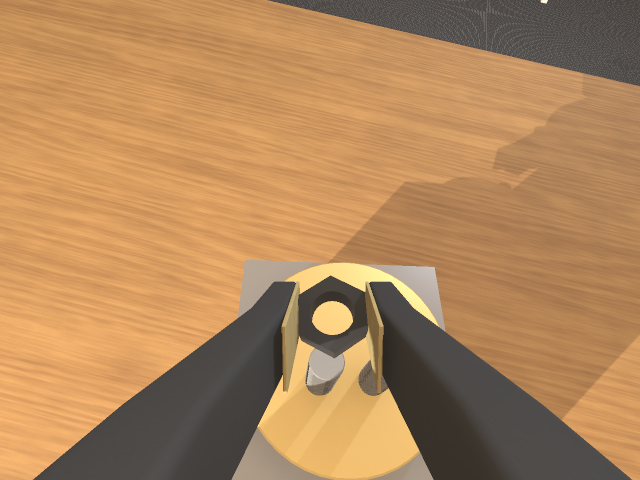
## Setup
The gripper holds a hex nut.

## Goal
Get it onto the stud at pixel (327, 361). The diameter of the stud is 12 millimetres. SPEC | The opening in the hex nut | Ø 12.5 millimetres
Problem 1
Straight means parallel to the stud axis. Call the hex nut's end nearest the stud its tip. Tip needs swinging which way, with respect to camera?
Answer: Toward the camera.
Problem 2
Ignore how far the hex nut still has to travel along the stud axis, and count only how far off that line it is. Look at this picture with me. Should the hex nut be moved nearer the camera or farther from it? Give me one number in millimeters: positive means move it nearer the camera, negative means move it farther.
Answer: +9.0 mm
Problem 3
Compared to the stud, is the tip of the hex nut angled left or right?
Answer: Right.
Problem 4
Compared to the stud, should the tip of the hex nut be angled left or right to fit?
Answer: Left.
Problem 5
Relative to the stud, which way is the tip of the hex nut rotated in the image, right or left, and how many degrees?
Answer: Right, 4 degrees
